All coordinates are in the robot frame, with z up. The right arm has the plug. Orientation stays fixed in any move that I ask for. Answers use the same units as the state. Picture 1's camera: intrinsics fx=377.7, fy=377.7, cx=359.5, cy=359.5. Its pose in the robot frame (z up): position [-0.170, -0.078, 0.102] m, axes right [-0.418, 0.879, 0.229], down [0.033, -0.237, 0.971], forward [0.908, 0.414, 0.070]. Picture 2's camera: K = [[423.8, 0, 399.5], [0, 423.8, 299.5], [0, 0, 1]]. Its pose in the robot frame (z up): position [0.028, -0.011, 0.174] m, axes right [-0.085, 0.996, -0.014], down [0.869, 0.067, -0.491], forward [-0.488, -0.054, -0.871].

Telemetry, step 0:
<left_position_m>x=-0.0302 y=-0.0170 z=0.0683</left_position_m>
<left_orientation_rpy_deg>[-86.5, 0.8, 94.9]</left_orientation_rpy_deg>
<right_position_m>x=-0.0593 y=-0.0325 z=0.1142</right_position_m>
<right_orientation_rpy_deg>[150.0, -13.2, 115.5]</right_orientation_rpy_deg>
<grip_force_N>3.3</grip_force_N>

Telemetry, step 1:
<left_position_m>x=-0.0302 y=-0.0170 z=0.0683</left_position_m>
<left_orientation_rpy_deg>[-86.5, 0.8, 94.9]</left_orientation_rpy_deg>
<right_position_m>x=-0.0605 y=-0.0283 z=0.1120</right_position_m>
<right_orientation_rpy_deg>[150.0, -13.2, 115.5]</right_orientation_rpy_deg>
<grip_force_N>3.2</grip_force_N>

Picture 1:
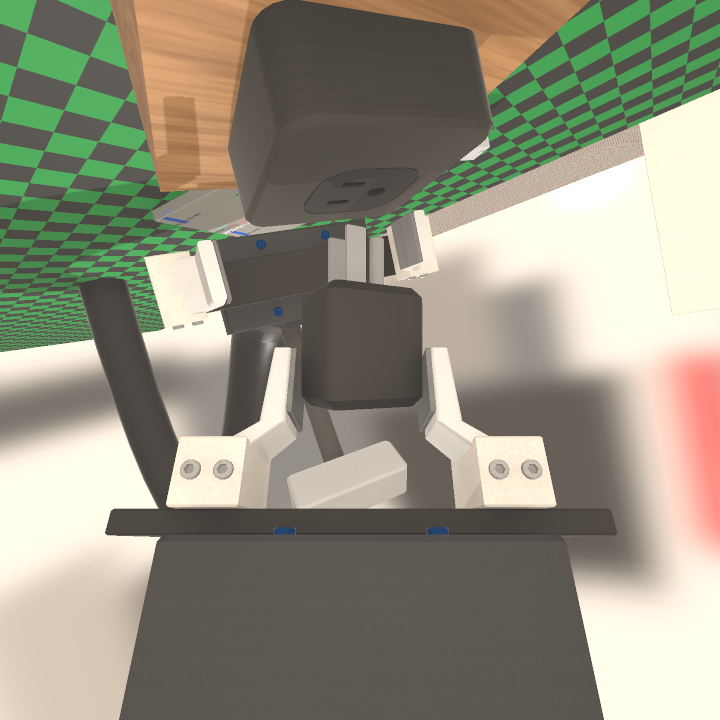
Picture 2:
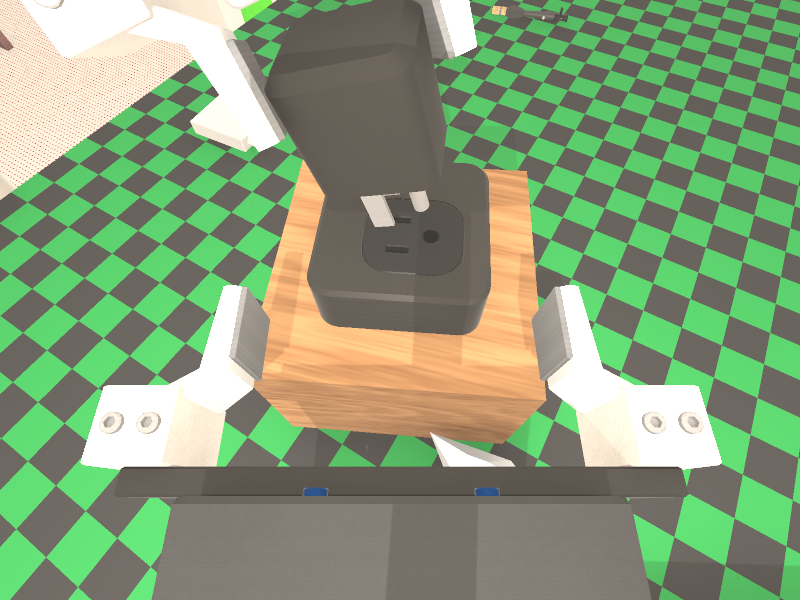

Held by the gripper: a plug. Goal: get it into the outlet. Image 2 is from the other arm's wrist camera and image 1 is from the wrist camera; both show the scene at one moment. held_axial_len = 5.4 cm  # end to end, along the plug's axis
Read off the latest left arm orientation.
[-86.5, 0.8, 94.9]
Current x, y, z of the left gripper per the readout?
x=-0.0302 y=-0.0170 z=0.0683
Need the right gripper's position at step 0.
x=-0.0593 y=-0.0325 z=0.1142
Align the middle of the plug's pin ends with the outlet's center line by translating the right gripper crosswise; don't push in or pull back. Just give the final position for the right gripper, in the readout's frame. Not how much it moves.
x=-0.0607 y=-0.0251 z=0.1120
